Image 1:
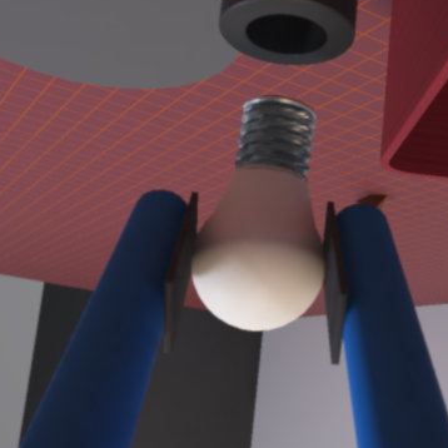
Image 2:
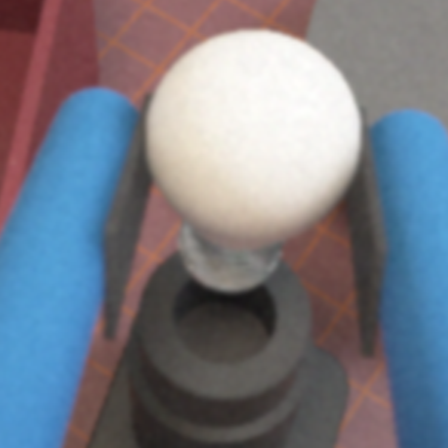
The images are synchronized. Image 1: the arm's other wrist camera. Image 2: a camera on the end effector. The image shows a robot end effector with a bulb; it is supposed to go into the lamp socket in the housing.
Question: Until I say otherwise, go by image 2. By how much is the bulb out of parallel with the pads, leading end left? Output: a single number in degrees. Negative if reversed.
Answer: 4

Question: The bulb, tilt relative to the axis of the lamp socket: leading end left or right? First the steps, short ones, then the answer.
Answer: Leading end at [229, 245]
30 mm back along its center line: [253, 134]
If it were straight, that would be at [243, 134]
The difference has a component of 10.4 px right
At about 8.97 px/mm, that's 10.4 / 8.97 = 1.2 mm
Its rear end leans asin(1.2 / 30) = 2° that way, so its leading end points left
Final answer: Left

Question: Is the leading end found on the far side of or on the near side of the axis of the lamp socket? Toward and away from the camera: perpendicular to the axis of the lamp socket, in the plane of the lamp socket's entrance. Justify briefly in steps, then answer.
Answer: Image 2: leading end at [229, 245], lamp socket at [224, 314]
Image 1: leading end at [280, 109], lamp socket at [286, 35]
Let g be the gap along the axis, d the offset away from image 2's camera, and s the offset to the right in image 2
s ≈ -0.6 mm
In image 2 it looks 9.3 mm out along the axis: 0.36 g + 0.93 d = 9.3
In image 1 it looks 13.2 mm out along the axis: 0.89 g + 0.46 d - 0.02 s = 13.2
Solving: g = 12.1 mm, d = 5.3 mm
Final answer: Far side
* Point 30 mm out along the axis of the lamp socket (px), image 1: [269, 194]
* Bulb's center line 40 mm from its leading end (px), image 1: [249, 322]
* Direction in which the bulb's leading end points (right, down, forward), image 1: [0.14, -0.97, 0.18]
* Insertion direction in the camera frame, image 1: [0.10, -0.98, 0.18]
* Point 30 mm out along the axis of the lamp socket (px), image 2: [237, 224]
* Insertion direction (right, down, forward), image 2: [-0.07, 0.44, 0.89]
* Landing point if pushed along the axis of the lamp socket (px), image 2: [225, 280]
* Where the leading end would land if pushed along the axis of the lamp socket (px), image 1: [286, 49]
